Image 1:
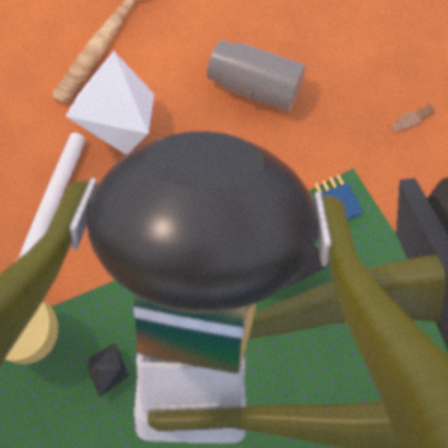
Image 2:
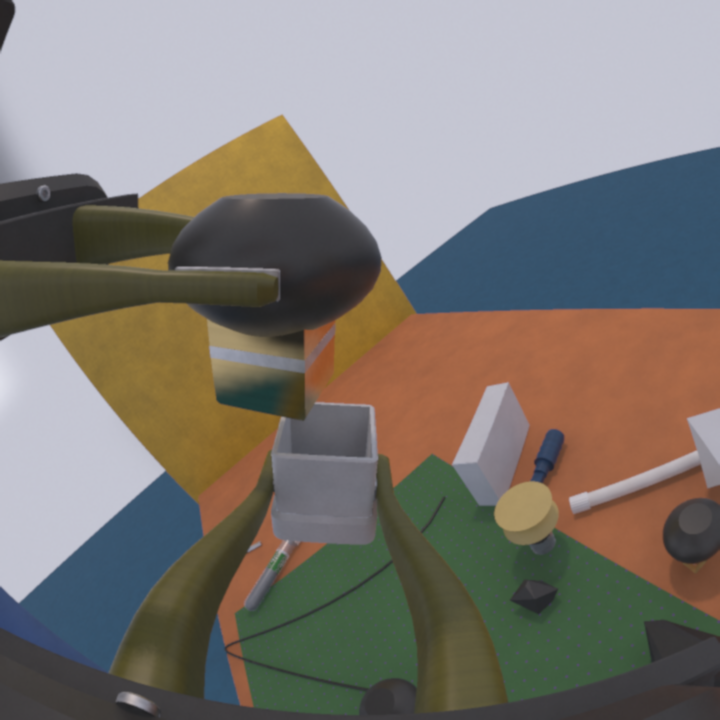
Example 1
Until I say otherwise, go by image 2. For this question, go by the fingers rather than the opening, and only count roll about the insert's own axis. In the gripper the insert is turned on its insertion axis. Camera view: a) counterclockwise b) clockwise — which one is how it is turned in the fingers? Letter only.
b
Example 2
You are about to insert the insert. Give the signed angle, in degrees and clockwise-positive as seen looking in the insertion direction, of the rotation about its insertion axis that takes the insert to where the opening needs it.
-13°
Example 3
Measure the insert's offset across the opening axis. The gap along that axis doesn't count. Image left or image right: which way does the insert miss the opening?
Image left
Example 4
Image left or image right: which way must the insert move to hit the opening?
Image right
